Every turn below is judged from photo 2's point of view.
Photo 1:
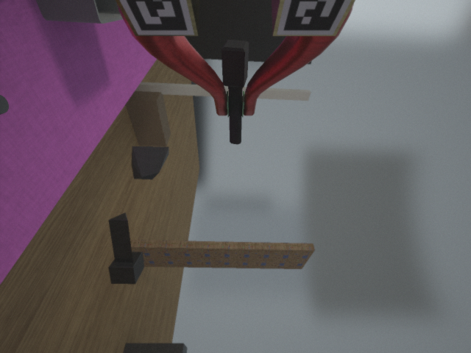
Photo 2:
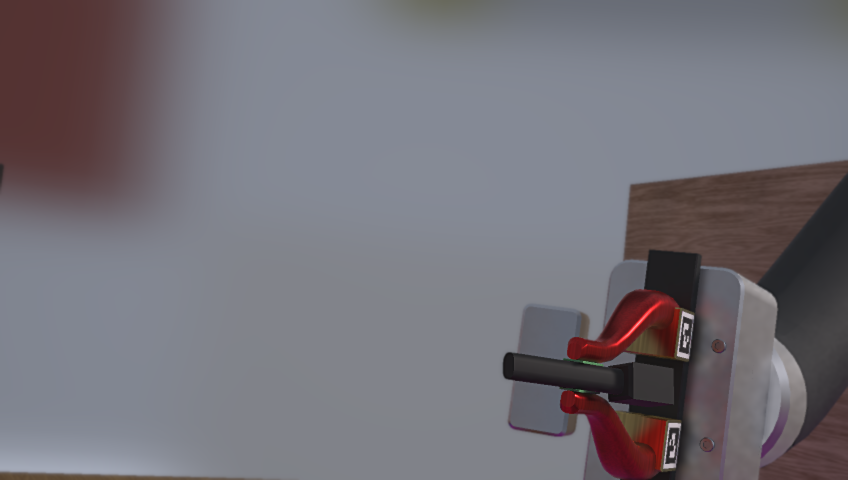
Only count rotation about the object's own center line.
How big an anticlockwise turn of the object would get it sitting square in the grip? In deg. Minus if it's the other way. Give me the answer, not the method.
-12
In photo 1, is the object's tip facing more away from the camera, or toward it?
away
